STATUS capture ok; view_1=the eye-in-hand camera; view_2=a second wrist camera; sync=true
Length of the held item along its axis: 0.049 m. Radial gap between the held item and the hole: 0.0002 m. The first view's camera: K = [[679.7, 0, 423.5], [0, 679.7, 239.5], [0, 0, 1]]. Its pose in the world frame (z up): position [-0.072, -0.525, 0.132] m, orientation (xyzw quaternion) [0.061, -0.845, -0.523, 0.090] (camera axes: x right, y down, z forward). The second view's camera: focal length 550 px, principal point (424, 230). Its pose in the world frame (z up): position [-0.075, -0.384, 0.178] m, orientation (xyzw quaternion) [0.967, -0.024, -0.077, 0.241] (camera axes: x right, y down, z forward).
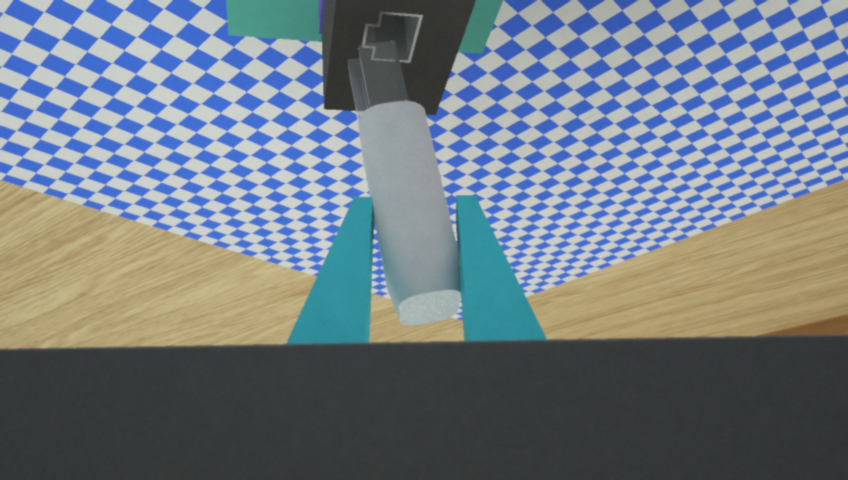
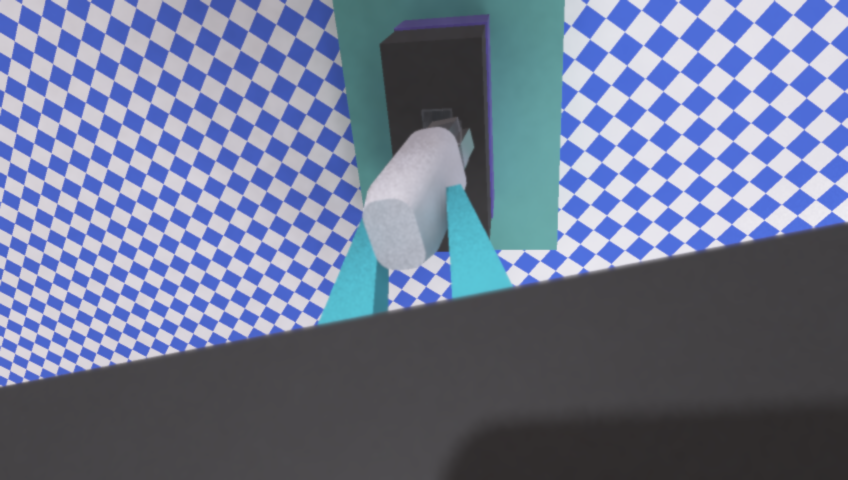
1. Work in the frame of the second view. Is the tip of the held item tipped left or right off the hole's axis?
right
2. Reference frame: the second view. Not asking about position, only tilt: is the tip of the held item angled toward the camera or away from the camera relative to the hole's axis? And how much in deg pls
toward, 3 degrees
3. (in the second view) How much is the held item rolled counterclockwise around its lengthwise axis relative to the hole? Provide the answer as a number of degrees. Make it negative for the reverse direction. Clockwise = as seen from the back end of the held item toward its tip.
11
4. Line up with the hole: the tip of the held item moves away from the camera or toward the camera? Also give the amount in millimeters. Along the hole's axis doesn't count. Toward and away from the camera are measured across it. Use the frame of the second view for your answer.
away, 1.4 mm
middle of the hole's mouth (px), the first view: (395, 38)
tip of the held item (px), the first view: (377, 63)
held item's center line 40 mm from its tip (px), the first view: (418, 257)
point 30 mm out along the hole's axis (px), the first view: (407, 172)
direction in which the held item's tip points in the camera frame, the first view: [-0.19, -0.89, 0.42]
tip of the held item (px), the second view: (450, 141)
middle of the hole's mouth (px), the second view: (438, 133)
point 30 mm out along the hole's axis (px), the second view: (422, 177)
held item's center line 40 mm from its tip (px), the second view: (407, 212)
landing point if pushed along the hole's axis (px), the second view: (453, 132)
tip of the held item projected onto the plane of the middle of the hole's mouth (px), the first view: (375, 36)
